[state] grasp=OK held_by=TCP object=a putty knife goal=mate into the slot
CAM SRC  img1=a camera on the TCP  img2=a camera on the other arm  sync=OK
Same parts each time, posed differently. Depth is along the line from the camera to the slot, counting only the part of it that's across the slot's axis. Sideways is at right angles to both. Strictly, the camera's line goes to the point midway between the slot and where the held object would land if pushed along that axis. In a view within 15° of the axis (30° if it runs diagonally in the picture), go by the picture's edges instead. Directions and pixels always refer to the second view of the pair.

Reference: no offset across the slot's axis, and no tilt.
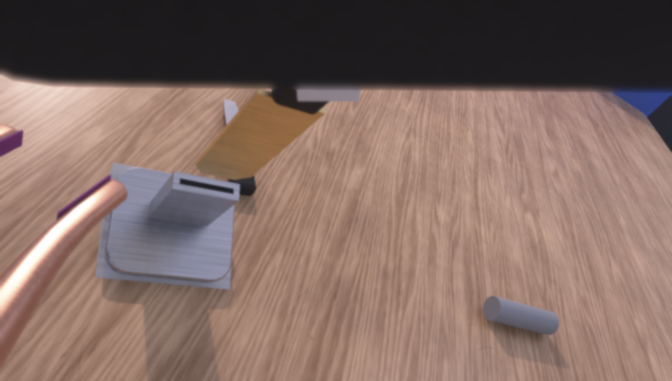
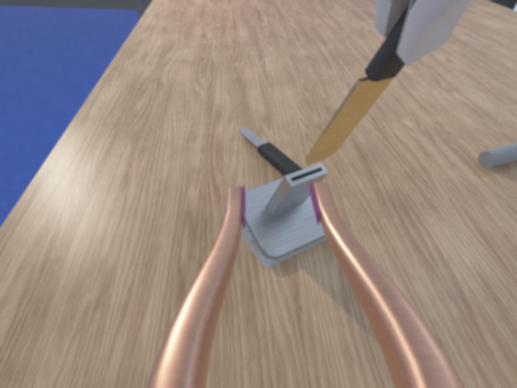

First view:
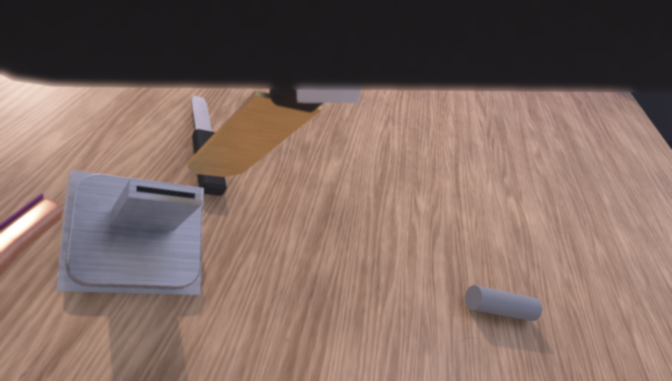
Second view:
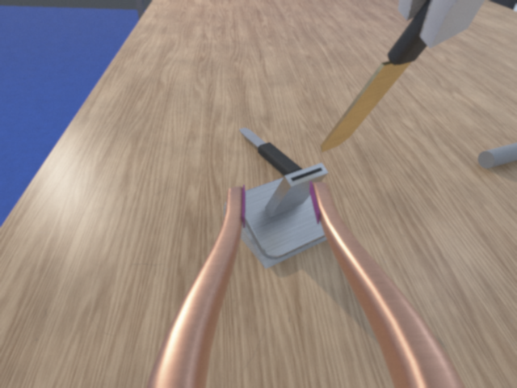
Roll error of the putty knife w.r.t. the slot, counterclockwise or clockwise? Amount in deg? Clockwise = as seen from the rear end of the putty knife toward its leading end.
counterclockwise, 3°

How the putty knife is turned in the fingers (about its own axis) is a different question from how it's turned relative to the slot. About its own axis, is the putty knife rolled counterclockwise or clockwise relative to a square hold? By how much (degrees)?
counterclockwise, 7°

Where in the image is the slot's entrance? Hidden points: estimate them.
[307, 174]

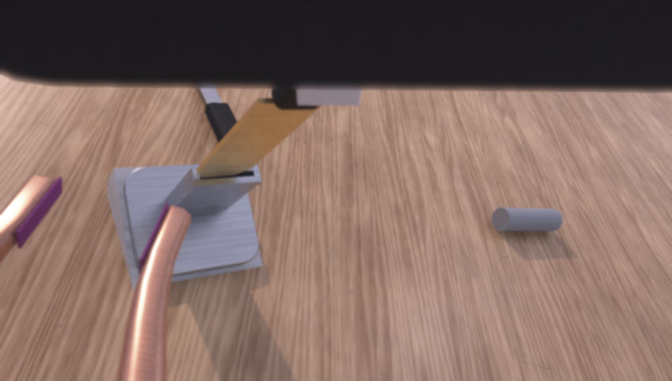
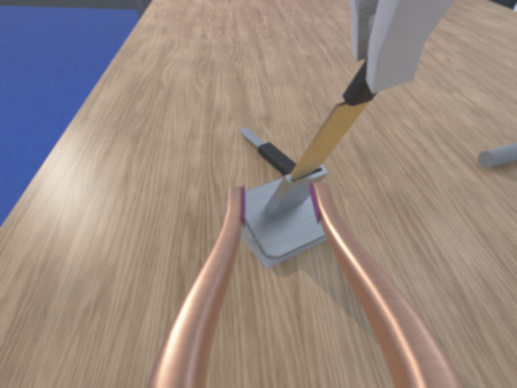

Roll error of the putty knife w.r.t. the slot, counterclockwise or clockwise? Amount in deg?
counterclockwise, 2°

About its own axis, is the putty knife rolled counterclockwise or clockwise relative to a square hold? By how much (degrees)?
counterclockwise, 17°

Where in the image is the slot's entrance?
[307, 174]

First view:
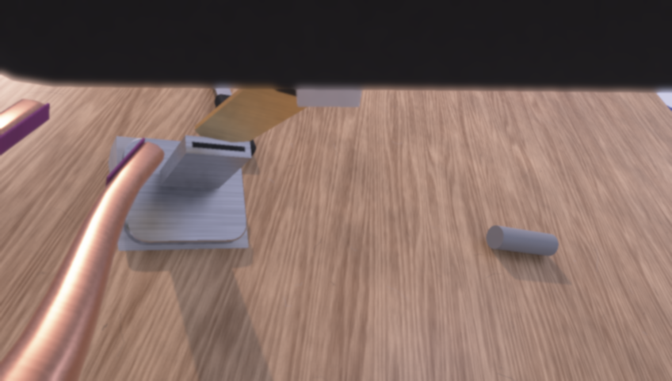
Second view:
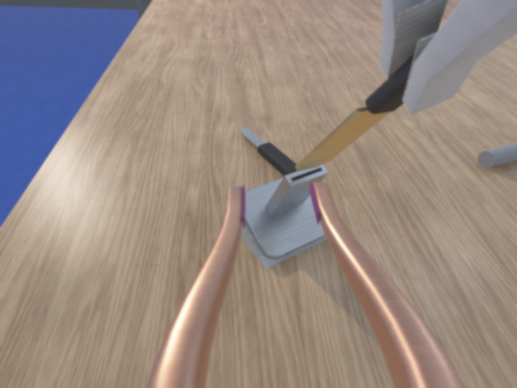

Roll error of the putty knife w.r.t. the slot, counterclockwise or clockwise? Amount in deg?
clockwise, 6°

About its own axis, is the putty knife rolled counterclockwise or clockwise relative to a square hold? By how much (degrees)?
counterclockwise, 3°

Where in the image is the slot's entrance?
[307, 174]

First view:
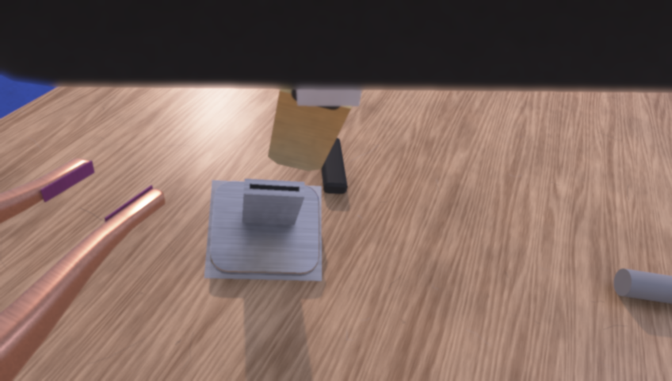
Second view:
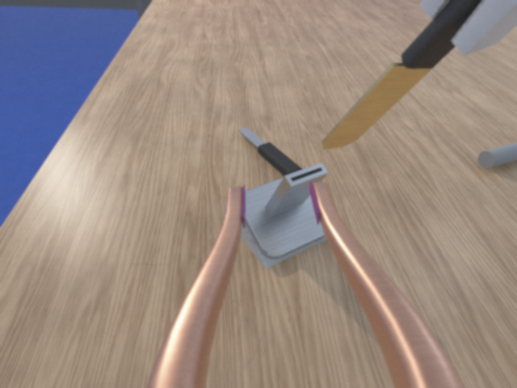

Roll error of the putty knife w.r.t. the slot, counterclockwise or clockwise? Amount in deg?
clockwise, 10°

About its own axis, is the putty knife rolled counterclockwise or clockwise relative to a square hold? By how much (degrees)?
clockwise, 10°

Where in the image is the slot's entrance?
[307, 174]
